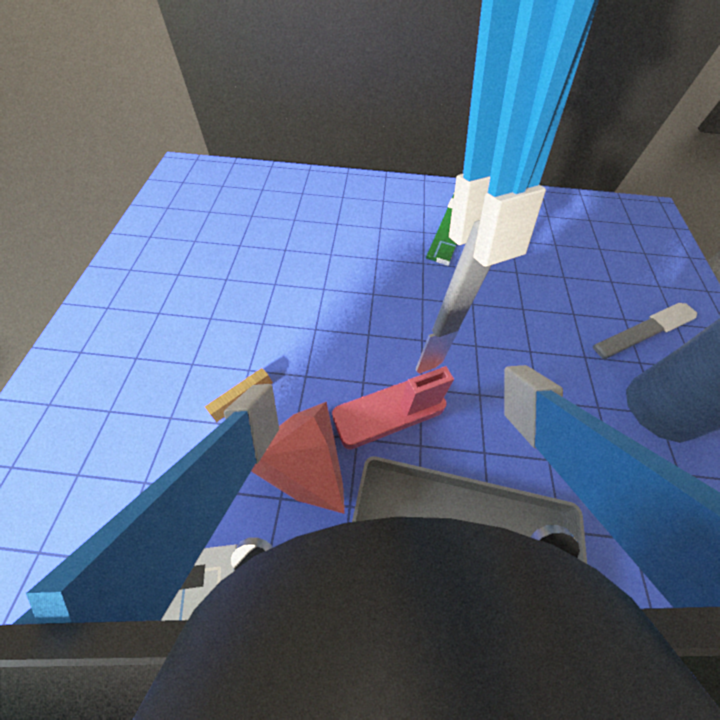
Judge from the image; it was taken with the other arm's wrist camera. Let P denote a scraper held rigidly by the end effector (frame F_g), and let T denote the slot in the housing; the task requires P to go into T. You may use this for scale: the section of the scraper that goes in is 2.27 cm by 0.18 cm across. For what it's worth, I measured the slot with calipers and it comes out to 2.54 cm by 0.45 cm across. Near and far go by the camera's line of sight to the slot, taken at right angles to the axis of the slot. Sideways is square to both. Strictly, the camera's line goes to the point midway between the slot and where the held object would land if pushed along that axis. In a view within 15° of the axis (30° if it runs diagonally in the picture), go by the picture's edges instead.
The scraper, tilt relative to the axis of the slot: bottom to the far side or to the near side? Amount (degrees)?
Far side, 0.4°
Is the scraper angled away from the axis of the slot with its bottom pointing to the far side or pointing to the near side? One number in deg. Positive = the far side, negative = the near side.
+0.4
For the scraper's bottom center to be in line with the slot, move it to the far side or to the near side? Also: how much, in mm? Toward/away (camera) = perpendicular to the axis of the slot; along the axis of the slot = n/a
Near side, 6 mm
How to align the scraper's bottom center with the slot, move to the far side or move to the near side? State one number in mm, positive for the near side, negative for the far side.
+6
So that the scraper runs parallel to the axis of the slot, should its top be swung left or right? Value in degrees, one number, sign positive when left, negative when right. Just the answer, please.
+1.0
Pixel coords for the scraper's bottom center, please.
(427, 370)
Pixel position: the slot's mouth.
(431, 379)
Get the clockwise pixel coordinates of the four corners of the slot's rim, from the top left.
(415, 382), (444, 371), (447, 376), (418, 387)
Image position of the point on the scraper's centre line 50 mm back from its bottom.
(443, 334)
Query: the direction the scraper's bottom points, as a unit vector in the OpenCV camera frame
[-0.04, 0.49, 0.87]
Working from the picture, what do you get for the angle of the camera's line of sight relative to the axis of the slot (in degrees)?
30.2°
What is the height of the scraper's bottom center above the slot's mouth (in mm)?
0 mm
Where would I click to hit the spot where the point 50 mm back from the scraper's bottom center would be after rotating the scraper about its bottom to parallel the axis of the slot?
(442, 334)
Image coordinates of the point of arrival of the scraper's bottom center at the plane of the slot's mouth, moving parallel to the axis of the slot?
(427, 370)
